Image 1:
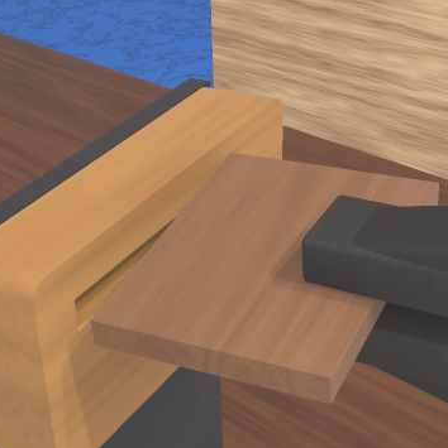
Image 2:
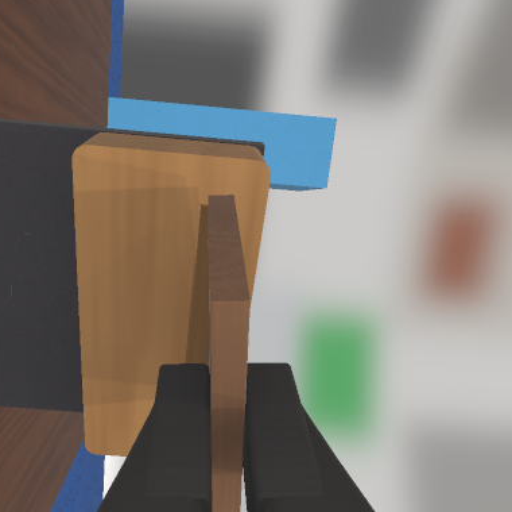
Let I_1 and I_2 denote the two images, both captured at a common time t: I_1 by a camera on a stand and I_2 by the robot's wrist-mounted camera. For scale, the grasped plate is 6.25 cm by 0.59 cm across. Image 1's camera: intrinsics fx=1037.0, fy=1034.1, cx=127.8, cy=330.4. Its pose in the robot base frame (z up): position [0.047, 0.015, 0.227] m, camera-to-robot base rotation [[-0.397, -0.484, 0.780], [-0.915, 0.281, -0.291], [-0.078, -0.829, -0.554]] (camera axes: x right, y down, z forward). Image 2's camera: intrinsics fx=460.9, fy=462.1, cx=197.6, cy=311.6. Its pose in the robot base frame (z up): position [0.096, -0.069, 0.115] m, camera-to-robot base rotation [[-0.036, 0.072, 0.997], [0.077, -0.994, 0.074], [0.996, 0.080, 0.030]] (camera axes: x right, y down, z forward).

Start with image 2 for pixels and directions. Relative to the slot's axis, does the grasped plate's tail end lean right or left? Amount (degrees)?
0°
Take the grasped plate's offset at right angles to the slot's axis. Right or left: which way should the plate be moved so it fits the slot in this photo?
left
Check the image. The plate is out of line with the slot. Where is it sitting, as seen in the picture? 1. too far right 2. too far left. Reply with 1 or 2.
1
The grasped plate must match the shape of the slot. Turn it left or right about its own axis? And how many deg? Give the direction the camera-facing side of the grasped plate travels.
6° right
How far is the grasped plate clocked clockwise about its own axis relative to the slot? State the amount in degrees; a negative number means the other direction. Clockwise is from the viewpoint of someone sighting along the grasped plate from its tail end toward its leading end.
-6
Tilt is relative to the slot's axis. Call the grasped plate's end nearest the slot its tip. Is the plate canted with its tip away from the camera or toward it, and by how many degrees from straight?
Tip toward the camera, 4°
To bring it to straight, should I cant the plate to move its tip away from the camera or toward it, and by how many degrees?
Tip away from the camera, 4°
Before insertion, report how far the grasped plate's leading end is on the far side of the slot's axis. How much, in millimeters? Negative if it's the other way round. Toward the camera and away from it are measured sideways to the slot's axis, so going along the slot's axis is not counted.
-4.9
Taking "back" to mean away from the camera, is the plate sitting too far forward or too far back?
too far forward
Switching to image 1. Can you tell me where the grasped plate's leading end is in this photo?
(167, 240)
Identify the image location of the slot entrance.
(164, 242)
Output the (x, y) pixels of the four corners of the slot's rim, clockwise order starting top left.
(76, 300), (235, 169), (236, 194), (79, 328)
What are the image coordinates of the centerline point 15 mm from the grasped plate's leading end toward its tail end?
(235, 253)
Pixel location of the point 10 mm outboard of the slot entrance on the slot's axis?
(205, 252)
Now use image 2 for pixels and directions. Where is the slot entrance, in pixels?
(202, 318)
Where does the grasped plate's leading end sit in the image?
(220, 310)
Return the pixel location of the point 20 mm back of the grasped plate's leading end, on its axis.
(222, 357)
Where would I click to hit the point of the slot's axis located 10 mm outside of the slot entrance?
(202, 337)
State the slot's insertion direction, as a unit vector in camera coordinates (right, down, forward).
[0.01, -0.48, 0.88]
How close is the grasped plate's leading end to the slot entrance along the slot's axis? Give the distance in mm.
4.4 mm
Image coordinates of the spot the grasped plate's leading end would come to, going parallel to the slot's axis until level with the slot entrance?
(219, 302)
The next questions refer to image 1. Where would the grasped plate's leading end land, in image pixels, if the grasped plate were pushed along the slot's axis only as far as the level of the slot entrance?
(149, 235)
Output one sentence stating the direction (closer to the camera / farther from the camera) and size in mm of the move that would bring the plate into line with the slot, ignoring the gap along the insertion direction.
Move it 6.9 mm farther from the camera.
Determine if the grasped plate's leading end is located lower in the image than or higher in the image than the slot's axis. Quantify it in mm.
0.6 mm higher
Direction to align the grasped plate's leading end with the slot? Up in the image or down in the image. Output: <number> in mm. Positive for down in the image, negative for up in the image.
+0.6
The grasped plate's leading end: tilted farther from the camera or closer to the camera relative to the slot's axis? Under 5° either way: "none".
none
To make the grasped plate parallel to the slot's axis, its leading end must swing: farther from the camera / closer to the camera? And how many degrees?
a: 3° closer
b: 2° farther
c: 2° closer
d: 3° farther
d
